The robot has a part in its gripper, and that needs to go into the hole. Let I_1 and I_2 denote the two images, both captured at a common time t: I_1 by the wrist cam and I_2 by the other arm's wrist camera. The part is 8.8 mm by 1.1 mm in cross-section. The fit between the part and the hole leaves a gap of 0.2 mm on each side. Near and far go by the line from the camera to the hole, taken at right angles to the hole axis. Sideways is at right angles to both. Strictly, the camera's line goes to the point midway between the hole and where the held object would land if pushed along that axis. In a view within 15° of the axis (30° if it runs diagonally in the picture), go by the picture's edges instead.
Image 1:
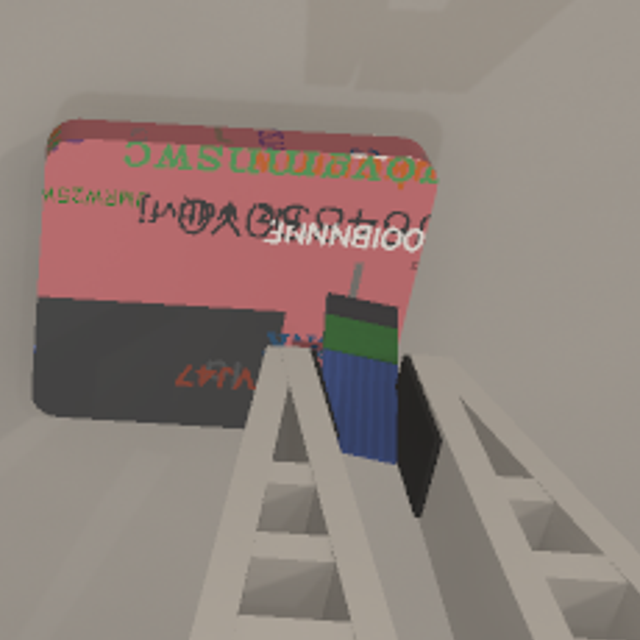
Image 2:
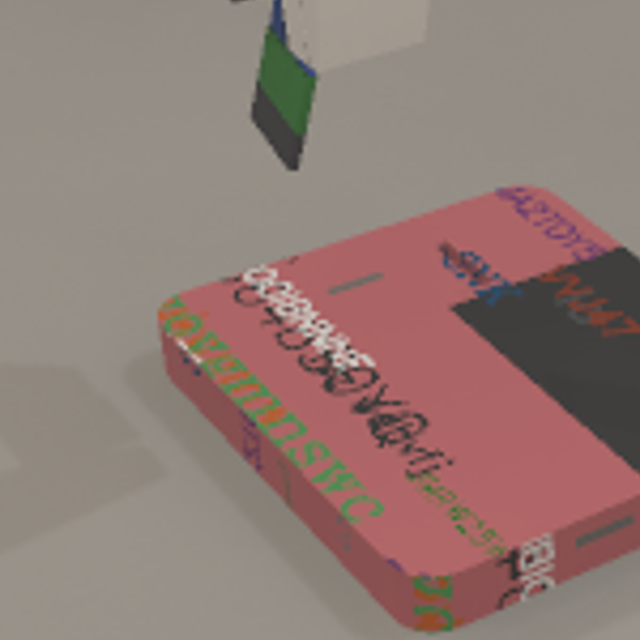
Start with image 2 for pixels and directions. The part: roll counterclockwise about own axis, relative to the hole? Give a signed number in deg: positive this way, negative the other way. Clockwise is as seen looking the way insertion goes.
-4.3
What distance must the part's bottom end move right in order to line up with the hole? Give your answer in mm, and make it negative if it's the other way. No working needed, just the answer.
17.9
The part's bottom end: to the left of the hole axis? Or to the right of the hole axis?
left
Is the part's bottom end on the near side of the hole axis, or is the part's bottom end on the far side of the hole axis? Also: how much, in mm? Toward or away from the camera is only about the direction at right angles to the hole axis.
12.2 mm to the near side
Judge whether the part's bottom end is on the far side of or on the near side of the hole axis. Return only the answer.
near side
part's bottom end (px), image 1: [361, 302]
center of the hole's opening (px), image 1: [323, 348]
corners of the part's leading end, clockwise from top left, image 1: [328, 292], [398, 307], [395, 313], [325, 298]
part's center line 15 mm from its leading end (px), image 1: [358, 388]
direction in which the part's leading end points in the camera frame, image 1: [0.23, -0.67, 0.70]
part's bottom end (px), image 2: [274, 143]
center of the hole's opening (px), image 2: [464, 261]
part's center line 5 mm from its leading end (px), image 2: [283, 97]
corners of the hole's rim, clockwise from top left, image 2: [434, 244], [447, 240], [494, 279], [481, 283]
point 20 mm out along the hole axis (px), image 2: [457, 91]
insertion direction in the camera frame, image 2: [-0.05, 0.77, 0.64]
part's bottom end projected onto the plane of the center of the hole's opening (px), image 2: [294, 334]
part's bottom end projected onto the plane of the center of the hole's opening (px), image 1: [333, 220]
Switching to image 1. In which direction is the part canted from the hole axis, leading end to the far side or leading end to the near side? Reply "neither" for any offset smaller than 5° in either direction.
near side
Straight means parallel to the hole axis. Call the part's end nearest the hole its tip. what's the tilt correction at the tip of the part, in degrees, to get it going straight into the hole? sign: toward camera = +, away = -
-6.7°
